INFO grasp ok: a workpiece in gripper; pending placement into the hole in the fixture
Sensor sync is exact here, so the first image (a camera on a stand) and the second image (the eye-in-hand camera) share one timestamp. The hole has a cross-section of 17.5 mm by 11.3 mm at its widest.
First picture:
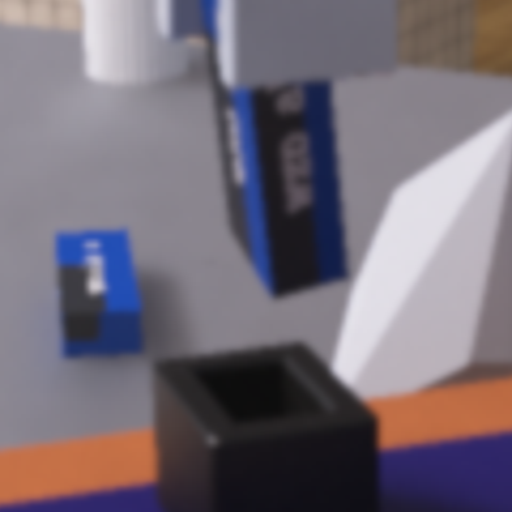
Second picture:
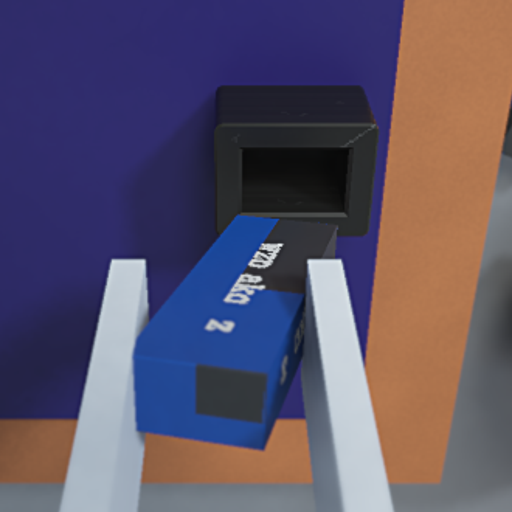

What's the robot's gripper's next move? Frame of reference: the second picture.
Swing the workpiece's rear end 13° right and 12° away from the camera, pivoting on its tip. Move the workpiece 2.7 mm right and 2.5 mm toward the camera. Then guide it straight in.
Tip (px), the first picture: [288, 255]
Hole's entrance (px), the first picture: [261, 388]
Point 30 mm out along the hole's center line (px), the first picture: [255, 145]
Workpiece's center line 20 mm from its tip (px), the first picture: [272, 108]
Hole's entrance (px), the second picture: [294, 183]
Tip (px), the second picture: [285, 248]
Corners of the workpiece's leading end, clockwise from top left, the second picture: [237, 214], [337, 224], [333, 281], [236, 270]
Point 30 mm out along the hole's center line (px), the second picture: [308, 275]
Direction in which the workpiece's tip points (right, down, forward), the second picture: [0.25, -0.41, 0.88]
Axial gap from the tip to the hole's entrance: 17.0 mm
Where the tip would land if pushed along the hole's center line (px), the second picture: [280, 199]
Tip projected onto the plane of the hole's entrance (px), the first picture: [290, 391]
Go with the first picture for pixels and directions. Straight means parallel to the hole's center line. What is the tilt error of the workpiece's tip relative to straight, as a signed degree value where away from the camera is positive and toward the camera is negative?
+17°
